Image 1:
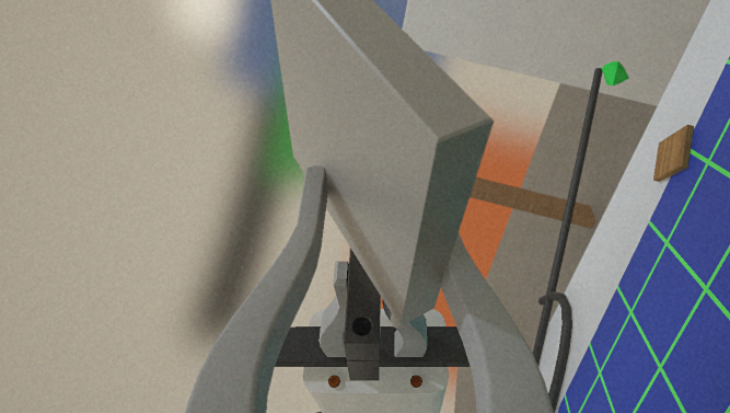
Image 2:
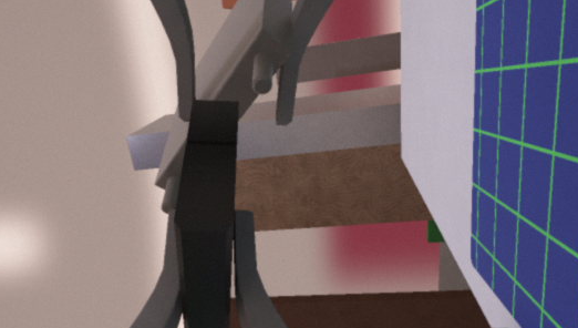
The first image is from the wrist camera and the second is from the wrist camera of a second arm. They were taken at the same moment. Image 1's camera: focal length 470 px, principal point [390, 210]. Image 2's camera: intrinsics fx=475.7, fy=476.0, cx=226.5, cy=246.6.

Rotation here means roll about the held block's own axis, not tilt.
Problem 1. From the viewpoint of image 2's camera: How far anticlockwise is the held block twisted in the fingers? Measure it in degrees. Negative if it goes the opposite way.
-31
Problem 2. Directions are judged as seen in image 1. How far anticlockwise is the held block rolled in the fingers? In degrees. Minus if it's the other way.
31
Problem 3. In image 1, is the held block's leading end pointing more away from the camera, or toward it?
away
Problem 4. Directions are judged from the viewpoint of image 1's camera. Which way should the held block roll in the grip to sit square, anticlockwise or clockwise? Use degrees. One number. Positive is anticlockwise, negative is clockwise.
-31
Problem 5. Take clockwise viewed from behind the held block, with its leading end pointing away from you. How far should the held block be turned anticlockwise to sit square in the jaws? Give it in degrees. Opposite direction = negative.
-31
